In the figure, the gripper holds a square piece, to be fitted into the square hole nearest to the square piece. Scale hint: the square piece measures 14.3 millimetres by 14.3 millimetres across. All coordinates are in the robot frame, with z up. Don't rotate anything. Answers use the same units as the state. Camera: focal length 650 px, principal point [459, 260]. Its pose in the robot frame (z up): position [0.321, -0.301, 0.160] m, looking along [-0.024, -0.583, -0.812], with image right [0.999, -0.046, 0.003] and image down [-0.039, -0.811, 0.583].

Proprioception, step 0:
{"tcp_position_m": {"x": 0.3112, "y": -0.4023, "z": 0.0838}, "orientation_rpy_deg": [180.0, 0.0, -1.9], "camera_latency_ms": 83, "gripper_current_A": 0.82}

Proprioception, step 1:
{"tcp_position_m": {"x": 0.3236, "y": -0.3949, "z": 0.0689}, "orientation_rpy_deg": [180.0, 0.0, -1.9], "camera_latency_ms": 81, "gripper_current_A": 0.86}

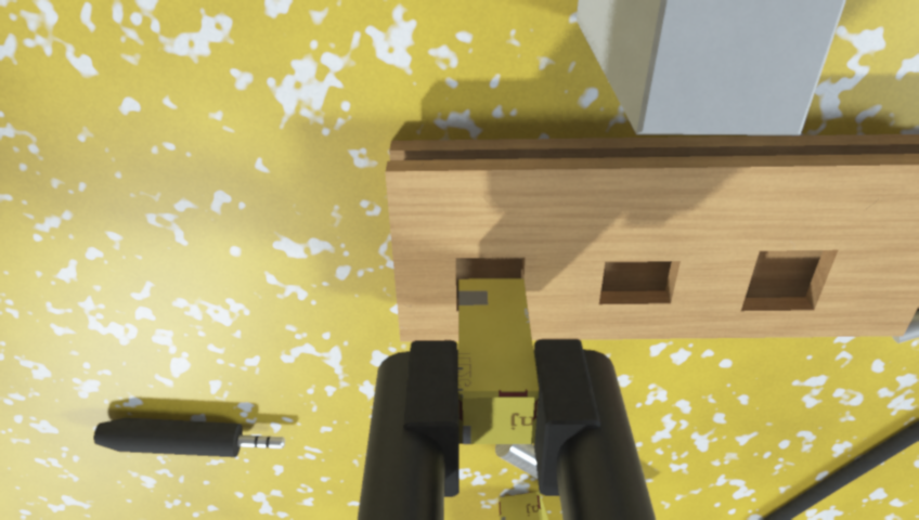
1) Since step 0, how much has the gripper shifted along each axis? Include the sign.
{"x": 0.0124, "y": 0.0074, "z": -0.0149}
